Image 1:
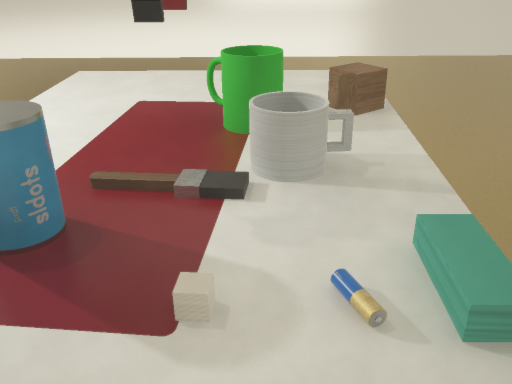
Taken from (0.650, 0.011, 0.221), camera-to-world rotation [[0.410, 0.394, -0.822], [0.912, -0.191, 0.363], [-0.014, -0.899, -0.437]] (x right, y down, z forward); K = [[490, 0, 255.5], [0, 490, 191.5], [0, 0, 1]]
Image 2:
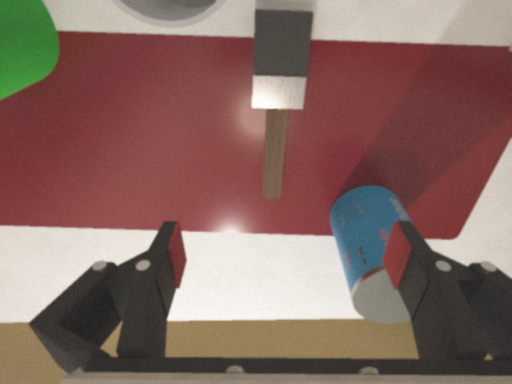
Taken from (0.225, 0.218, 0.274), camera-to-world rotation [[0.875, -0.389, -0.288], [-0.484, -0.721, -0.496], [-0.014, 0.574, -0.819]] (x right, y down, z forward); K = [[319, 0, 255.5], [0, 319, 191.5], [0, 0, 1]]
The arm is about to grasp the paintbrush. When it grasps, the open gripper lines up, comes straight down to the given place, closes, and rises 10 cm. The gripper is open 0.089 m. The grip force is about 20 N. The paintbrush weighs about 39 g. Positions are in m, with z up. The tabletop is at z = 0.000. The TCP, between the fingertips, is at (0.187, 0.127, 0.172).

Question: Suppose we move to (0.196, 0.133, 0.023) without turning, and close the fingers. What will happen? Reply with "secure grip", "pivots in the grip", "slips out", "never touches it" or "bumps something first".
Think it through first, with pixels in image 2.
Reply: Open fingertips: (225, 103) and (336, 102)
Their height above the table: 0.023 m
Way in: clear.
Between the pads: nothing. They close 0.010 m short of it.
Answer: never touches it

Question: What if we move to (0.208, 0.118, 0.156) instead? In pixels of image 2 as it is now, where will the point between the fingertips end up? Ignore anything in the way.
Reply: (330, 216)

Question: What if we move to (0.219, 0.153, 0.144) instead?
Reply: (320, 133)

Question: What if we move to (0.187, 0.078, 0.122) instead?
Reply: (313, 236)

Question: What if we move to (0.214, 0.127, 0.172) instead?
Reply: (343, 219)

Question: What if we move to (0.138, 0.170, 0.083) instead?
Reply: (178, 126)

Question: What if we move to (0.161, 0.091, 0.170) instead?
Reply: (269, 300)

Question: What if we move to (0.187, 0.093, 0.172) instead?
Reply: (314, 285)
